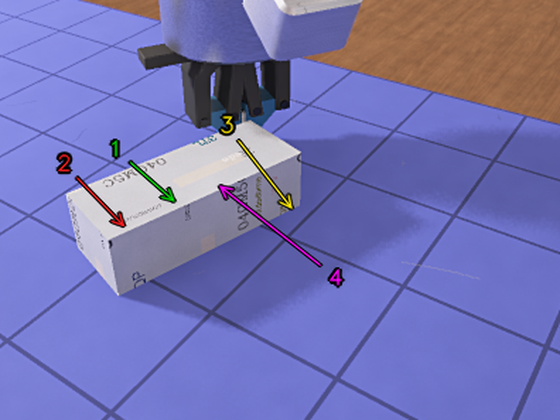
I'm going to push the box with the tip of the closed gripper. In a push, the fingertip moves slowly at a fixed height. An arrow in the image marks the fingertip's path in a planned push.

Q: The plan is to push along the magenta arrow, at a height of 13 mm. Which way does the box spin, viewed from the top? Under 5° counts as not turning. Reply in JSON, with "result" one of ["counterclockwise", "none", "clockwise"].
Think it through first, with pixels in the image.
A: The push goes from [320, 265] to [220, 186].
In the image, it goes mostly left.
The center of mass is at [190, 199].
The push's line passes above the center of mass.
Pushing left, above the center of mass, turns it counterclockwise.
Answer: {"result": "counterclockwise"}
